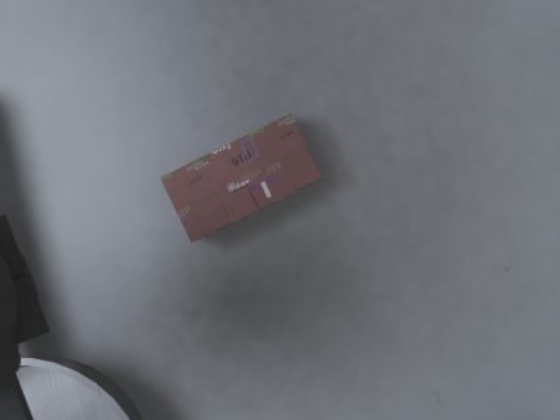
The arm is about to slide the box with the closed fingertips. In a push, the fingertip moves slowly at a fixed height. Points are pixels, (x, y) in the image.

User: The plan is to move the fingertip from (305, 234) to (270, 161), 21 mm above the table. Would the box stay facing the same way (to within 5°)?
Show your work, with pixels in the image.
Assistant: In the image, it goes mostly up.
The center of mass is at (243, 178).
The push's line passes right of the center of mass.
Pushing up, right of the center of mass, turns it counterclockwise.
Answer: No.
